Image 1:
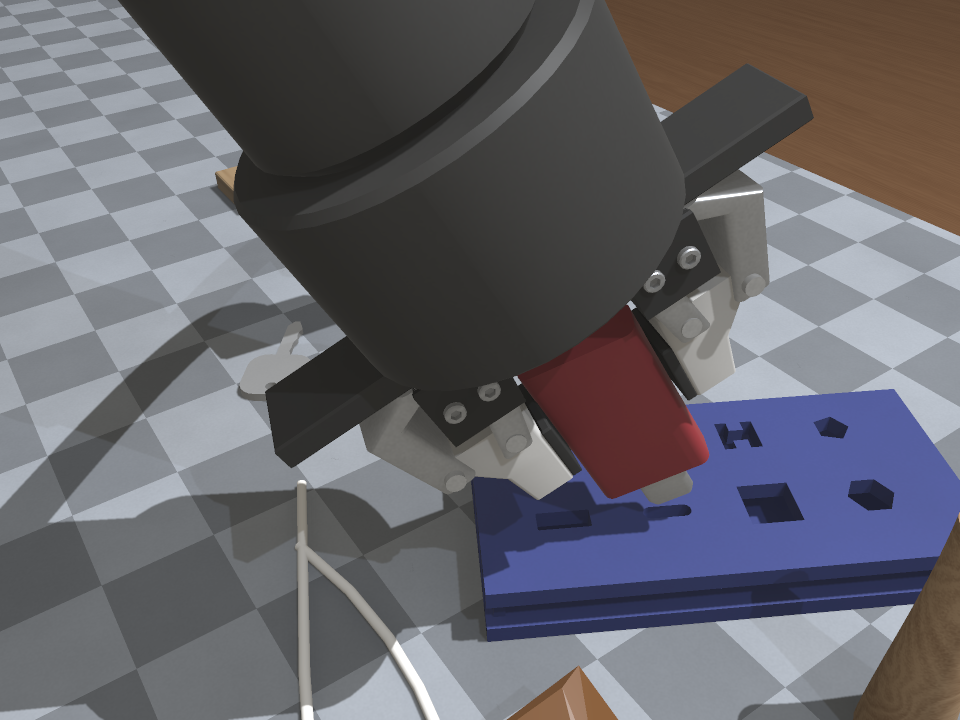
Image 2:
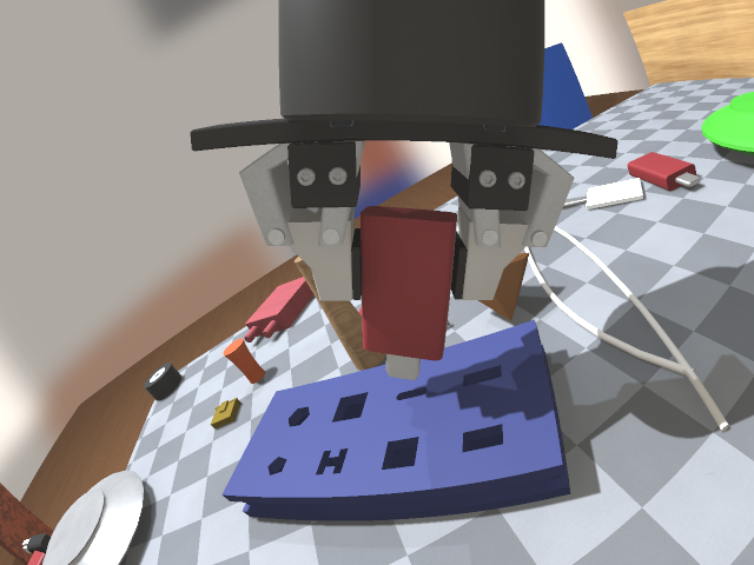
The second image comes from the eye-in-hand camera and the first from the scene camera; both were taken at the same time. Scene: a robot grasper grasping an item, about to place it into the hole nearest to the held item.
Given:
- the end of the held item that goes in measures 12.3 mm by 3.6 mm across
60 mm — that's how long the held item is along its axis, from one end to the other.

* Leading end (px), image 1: [672, 494]
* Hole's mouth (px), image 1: [667, 511]
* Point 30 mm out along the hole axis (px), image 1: [679, 424]
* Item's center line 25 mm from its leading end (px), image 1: [635, 437]
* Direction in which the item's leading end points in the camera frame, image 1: [0.48, 0.63, 0.61]
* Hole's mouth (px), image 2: [411, 393]
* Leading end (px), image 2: [402, 375]
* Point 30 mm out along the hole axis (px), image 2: [373, 334]
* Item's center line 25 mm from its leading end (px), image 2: [405, 317]
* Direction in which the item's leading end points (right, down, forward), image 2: [0.00, 0.89, 0.45]
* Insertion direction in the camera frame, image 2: [0.47, 0.80, 0.37]
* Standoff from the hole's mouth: 8.1 mm
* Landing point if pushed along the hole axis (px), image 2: [411, 390]
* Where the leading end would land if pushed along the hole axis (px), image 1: [669, 516]

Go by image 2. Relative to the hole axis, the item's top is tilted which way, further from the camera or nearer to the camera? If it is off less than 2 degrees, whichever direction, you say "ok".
Nearer

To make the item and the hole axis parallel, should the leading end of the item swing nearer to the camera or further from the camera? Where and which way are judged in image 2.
Nearer

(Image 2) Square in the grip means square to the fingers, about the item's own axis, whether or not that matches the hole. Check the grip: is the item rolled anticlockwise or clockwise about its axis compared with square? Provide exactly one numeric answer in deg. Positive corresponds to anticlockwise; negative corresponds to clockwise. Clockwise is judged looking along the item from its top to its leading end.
-14.6

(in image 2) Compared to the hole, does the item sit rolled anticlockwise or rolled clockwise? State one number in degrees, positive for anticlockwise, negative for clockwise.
-2.3

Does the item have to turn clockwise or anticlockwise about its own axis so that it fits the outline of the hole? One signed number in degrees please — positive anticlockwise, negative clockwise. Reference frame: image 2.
2.3

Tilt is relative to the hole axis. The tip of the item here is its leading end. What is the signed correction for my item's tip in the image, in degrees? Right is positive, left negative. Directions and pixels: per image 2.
26.1°

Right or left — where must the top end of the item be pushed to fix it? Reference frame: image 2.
It must be pushed to the left.

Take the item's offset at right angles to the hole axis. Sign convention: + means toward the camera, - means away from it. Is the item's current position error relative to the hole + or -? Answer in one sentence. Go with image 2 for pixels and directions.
The error is -.

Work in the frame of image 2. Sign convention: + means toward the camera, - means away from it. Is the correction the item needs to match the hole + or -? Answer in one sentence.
The correction is +.
